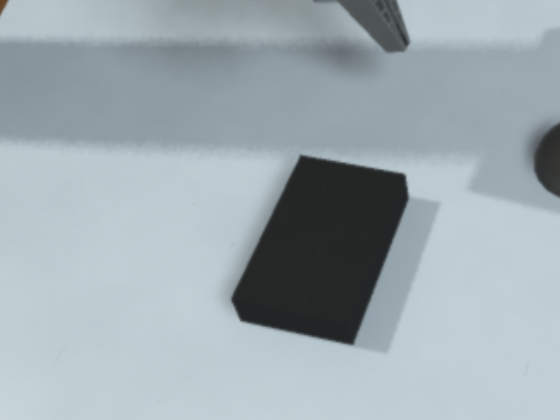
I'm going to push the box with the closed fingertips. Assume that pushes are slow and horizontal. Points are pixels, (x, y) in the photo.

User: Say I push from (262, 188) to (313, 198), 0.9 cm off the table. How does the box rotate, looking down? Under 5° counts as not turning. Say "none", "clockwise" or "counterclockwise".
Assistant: clockwise
